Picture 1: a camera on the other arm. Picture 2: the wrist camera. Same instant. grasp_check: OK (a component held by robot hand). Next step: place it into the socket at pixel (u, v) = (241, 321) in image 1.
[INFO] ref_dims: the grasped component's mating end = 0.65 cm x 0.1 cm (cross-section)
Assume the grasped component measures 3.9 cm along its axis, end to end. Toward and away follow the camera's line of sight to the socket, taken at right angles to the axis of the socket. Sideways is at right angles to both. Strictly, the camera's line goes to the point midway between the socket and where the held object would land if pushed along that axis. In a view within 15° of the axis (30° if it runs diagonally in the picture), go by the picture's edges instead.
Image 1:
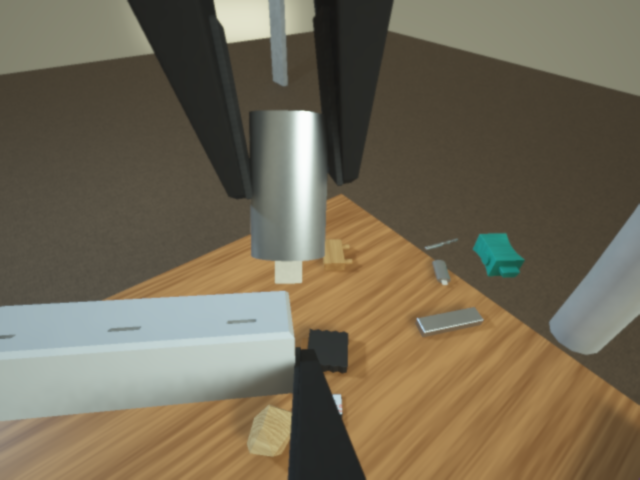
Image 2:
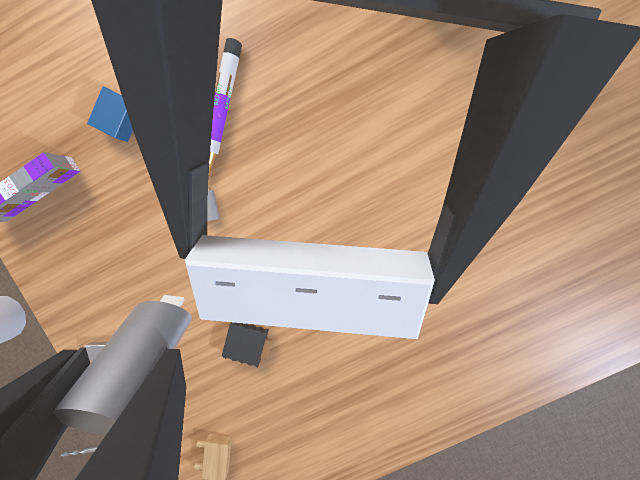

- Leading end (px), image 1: [288, 282]
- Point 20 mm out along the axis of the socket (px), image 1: [236, 244]
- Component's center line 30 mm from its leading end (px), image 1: [289, 154]
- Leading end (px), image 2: [174, 297]
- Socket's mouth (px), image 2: [224, 283]
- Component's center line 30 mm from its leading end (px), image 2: [114, 386]
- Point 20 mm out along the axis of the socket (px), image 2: [202, 330]
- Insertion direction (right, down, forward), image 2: [0.10, -0.57, 0.82]
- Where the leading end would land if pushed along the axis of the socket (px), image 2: [188, 274]
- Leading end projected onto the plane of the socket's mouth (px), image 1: [289, 323]
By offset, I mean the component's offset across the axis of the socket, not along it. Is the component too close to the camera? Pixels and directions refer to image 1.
Yes.
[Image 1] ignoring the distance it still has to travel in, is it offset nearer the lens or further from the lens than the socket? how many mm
nearer the lens, 3 mm
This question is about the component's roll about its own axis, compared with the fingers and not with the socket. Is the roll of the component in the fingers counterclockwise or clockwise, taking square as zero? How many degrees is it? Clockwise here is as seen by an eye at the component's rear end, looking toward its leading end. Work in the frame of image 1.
Counterclockwise, 1°
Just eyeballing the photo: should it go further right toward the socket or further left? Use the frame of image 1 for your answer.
It should go further left.
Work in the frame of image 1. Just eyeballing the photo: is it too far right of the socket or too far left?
It's too far right.
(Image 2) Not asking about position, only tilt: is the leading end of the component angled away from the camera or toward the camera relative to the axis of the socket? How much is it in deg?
Toward, 1°
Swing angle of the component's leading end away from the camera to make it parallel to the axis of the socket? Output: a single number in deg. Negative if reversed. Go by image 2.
+1
